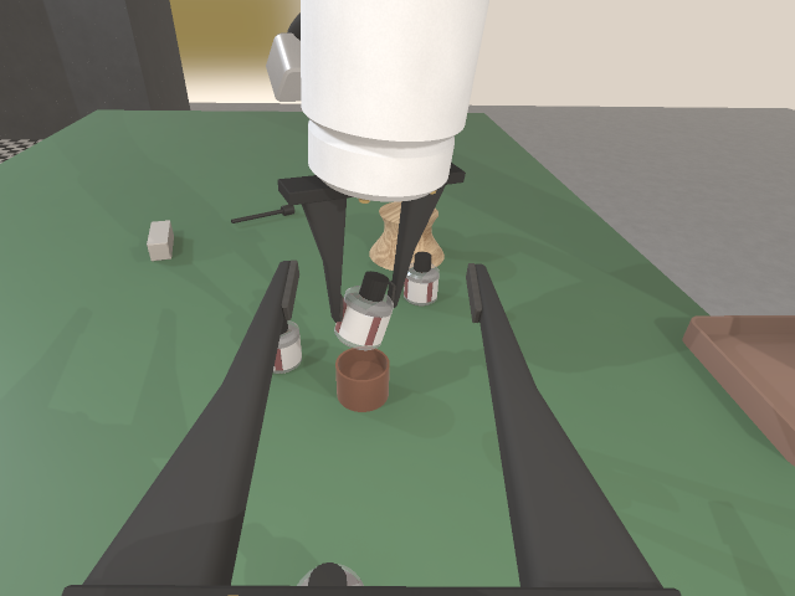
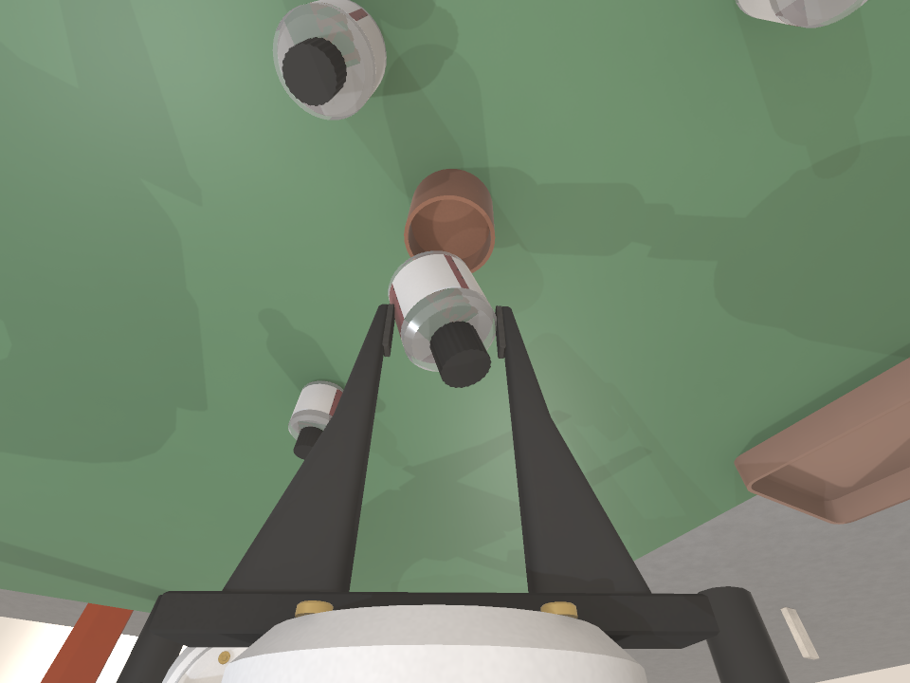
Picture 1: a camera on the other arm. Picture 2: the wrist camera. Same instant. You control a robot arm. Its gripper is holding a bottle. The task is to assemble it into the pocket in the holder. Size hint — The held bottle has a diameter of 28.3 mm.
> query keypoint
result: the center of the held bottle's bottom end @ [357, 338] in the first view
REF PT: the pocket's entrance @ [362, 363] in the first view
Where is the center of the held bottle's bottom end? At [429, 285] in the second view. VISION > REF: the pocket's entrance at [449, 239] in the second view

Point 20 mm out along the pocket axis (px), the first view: [362, 337]
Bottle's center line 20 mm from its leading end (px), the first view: [366, 309]
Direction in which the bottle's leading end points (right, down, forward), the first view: [-0.31, 0.87, 0.39]
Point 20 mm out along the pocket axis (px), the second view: [446, 268]
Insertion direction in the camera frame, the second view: [0.03, -0.66, 0.75]
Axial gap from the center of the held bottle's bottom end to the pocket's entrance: 24 mm
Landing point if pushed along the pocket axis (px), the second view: [434, 249]
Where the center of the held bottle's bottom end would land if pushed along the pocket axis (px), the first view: [357, 370]

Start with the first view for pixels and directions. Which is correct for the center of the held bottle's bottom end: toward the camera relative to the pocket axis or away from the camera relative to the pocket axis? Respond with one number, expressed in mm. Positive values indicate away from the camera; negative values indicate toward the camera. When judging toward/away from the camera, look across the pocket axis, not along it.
-6

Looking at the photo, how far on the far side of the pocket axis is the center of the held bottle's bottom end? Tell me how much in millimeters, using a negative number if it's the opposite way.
-6

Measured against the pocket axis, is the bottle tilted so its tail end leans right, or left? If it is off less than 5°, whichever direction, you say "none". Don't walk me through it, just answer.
Right

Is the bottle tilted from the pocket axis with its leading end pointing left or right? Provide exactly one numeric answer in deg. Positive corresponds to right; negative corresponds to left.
-17

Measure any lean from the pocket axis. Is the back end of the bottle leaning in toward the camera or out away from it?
away

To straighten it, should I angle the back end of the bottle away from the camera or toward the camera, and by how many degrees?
Toward the camera, 8 degrees
